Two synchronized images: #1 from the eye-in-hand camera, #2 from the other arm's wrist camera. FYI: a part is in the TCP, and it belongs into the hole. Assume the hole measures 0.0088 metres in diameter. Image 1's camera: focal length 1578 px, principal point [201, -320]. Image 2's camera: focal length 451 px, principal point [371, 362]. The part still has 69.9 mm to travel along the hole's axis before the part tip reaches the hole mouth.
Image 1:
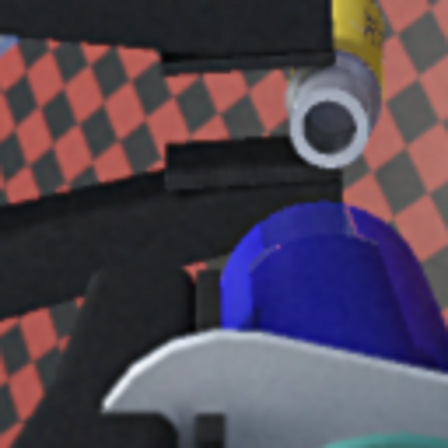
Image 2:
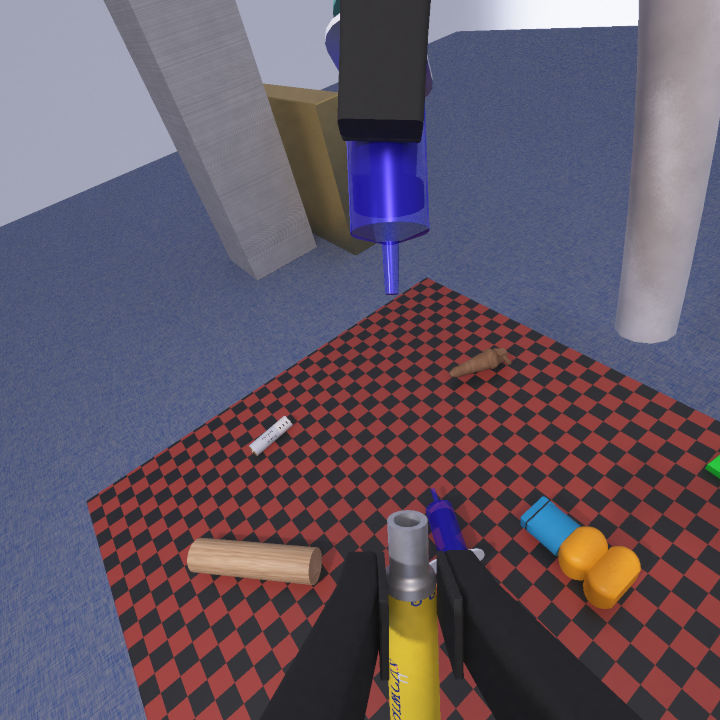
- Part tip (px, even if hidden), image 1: [311, 255]
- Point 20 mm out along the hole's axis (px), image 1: [324, 160]
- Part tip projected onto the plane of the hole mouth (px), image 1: [332, 117]
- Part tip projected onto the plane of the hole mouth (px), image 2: [401, 519]
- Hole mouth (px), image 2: [407, 519]
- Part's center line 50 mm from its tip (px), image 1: [355, 446]
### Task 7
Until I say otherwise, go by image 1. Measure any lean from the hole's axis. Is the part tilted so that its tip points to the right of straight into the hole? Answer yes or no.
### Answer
no
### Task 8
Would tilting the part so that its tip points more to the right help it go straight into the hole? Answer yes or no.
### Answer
yes
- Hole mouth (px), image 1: [329, 127]
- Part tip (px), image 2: [392, 294]
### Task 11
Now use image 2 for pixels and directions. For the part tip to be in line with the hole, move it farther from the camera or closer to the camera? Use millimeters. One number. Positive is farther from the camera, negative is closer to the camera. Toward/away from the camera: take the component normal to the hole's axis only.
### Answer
-0.5
